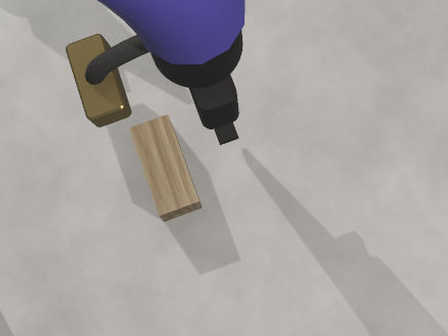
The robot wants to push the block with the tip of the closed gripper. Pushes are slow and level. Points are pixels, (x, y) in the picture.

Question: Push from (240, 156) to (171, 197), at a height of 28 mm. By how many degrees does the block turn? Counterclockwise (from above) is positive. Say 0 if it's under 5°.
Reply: -28
